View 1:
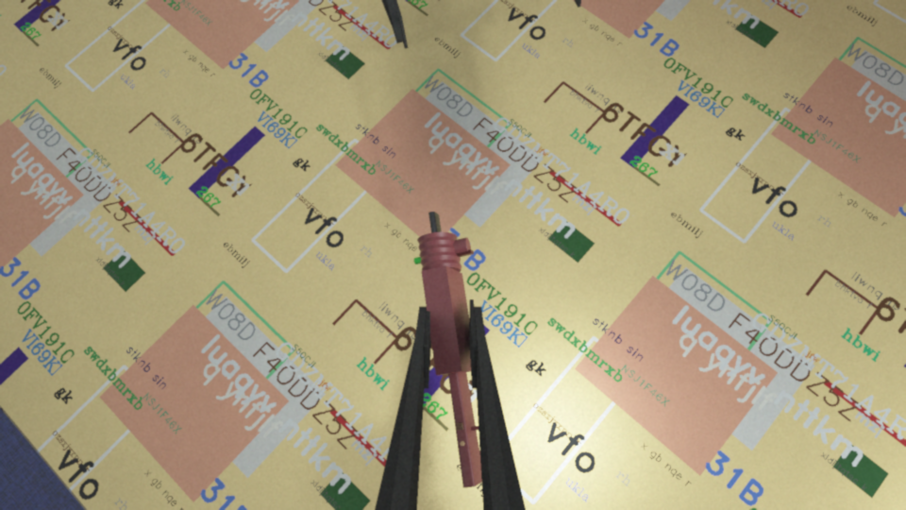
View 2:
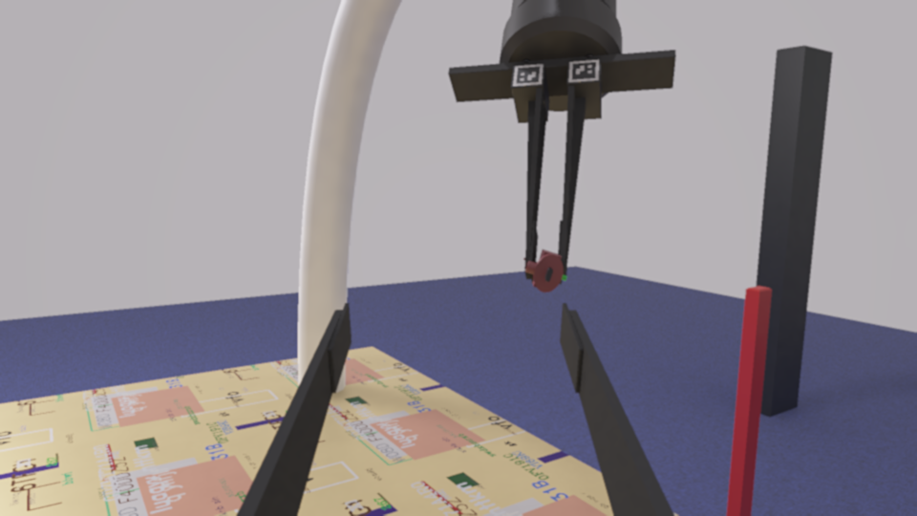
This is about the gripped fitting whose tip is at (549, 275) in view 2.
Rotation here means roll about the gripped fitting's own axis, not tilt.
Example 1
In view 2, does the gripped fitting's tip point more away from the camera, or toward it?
Toward
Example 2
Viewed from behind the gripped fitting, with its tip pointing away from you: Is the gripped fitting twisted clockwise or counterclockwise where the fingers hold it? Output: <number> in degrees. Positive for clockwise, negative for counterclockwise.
-18
